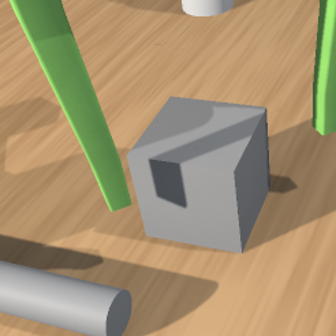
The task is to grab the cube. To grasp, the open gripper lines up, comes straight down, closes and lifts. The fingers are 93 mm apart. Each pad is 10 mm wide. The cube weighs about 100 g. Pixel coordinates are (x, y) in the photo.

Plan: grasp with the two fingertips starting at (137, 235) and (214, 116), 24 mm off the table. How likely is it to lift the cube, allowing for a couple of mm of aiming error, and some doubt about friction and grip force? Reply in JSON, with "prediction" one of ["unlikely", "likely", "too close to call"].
{"prediction": "likely"}
